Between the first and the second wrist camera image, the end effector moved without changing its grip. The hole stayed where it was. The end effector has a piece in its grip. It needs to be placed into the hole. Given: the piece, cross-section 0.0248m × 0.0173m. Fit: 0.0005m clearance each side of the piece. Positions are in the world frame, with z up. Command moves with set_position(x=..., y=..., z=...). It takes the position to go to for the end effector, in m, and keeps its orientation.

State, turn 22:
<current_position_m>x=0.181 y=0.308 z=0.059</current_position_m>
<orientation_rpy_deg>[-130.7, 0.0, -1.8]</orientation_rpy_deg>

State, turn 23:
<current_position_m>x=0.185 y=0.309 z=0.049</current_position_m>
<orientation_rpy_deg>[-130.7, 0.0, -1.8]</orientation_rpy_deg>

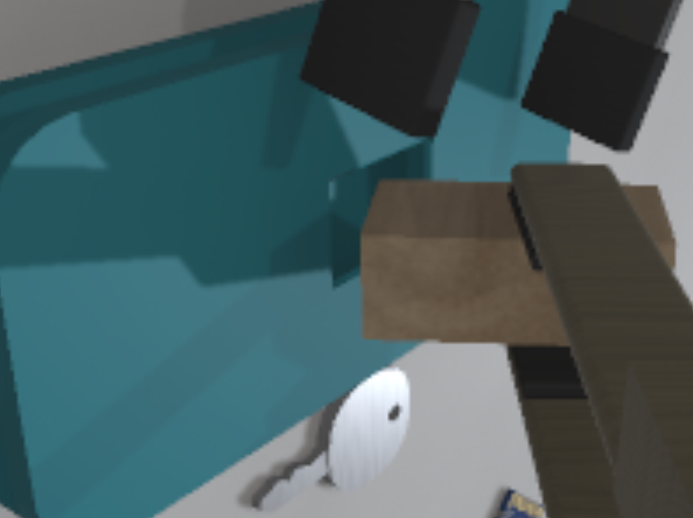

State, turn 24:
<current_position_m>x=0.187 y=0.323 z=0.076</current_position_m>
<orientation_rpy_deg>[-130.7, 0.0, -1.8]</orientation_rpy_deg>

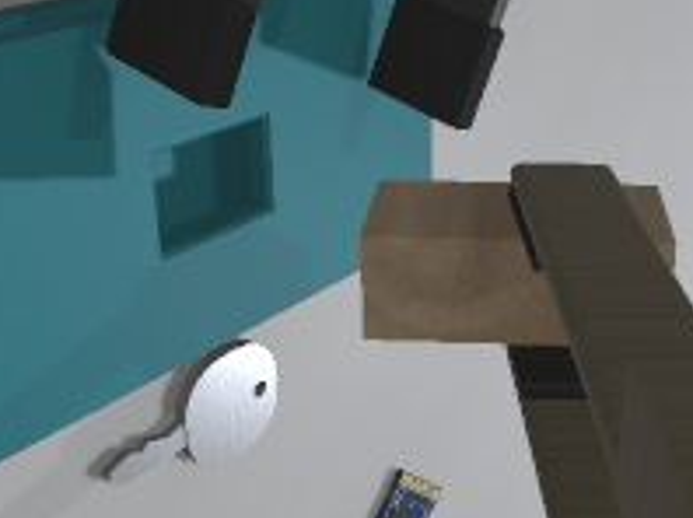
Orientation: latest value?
[-130.7, 0.0, -1.8]
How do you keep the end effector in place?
set_position(x=0.187, y=0.323, z=0.076)
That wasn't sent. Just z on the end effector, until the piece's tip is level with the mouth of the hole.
set_position(x=0.187, y=0.323, z=0.040)
